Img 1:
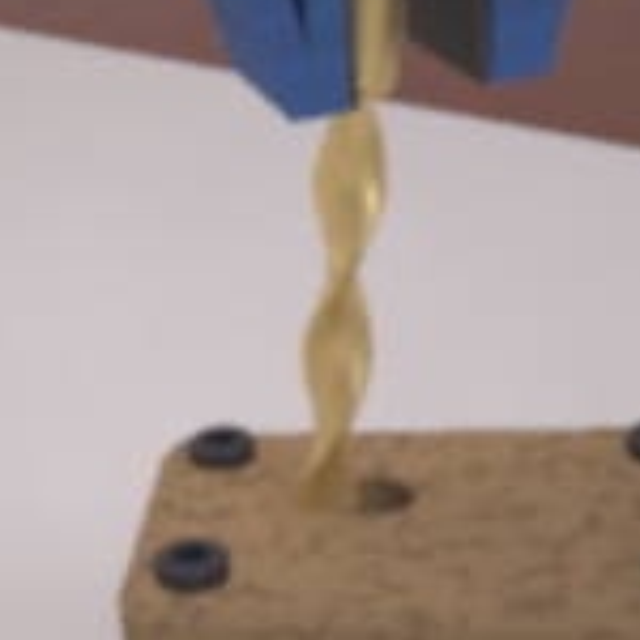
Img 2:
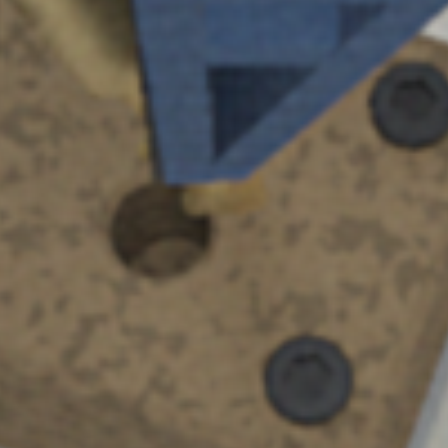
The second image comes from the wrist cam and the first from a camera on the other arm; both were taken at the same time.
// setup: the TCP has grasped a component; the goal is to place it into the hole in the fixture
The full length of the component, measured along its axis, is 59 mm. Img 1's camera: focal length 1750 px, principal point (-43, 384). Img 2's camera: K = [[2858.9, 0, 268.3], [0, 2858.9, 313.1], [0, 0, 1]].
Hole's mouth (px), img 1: (372, 491)
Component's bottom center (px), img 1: (325, 505)
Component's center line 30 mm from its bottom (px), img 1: (353, 127)
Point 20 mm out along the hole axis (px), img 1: (360, 255)
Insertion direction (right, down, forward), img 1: [0.14, 0.91, 0.40]
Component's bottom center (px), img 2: (227, 197)
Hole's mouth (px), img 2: (159, 227)
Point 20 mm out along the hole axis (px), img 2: (136, 133)
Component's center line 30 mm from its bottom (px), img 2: (127, 65)
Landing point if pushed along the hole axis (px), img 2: (227, 199)
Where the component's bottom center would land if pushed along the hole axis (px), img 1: (325, 511)
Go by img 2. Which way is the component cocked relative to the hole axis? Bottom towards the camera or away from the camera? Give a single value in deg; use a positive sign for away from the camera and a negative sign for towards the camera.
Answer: 1
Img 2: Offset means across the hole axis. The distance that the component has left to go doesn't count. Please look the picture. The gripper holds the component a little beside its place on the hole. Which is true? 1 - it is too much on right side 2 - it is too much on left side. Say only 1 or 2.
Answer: 1
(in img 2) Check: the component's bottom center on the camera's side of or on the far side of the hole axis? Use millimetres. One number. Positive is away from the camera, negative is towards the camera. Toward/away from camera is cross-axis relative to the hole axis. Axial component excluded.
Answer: 1.0
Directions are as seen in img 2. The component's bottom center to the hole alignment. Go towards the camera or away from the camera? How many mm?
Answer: Towards, 1.0 mm
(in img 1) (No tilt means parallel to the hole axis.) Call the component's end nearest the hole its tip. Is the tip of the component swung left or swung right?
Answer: It's swung left.
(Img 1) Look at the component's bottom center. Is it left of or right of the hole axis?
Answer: Left
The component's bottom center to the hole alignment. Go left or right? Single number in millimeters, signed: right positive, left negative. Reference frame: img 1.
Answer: 3.7
